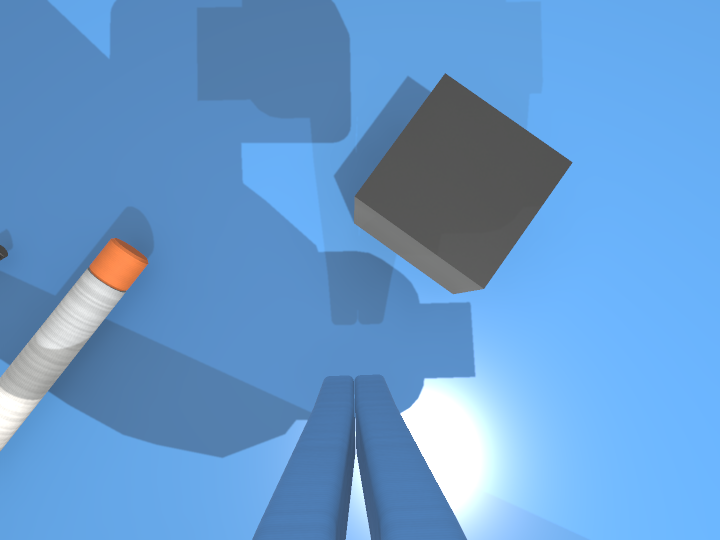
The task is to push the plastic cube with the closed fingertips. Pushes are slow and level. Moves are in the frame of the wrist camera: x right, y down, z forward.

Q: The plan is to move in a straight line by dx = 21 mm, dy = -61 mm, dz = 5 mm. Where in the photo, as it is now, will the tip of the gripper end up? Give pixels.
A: (415, 218)

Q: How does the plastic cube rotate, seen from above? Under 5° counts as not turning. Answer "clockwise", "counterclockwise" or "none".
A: clockwise
